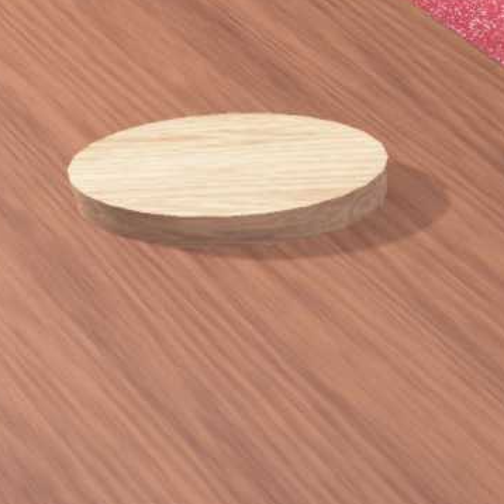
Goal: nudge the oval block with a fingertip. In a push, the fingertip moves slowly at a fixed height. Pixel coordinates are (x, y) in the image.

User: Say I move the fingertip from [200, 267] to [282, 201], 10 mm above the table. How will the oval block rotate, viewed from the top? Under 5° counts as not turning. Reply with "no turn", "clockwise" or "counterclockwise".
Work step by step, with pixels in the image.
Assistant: In the image, it goes mostly right.
The center of mass is at [228, 179]. Projected to the push's height, it's at [229, 185].
The push's line passes below the center of mass.
Pushing right, below the center of mass, turns it counterclockwise.
Answer: counterclockwise
